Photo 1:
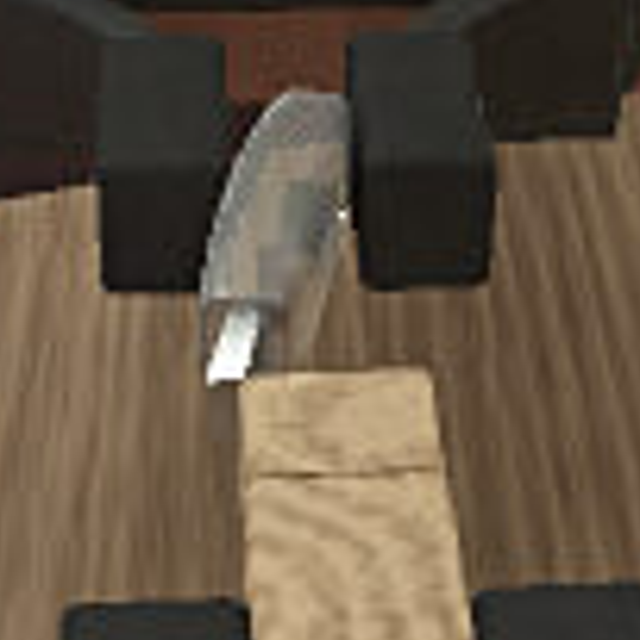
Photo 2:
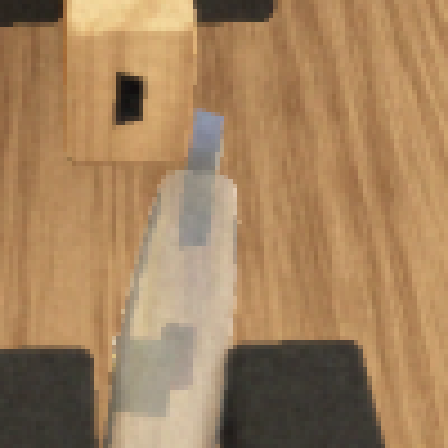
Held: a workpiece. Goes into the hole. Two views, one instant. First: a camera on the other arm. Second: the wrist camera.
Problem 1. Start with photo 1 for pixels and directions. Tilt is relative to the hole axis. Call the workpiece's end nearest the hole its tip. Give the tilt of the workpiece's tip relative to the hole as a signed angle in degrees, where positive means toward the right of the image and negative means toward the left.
-10°
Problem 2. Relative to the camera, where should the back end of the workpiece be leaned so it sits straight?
Toward the camera
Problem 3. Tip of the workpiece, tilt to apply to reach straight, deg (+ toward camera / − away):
-8°
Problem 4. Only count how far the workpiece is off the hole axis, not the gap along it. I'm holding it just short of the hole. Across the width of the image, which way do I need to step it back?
To the right.
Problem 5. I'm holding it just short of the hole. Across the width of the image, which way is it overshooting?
To the left.
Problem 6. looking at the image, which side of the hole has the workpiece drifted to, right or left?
left
